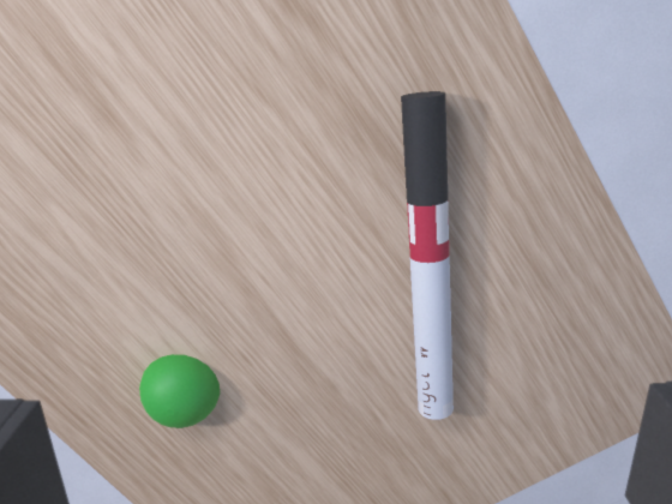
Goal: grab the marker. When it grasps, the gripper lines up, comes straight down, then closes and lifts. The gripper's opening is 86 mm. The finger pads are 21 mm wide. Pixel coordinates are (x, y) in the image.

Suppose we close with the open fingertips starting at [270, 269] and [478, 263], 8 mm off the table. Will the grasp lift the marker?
Yes
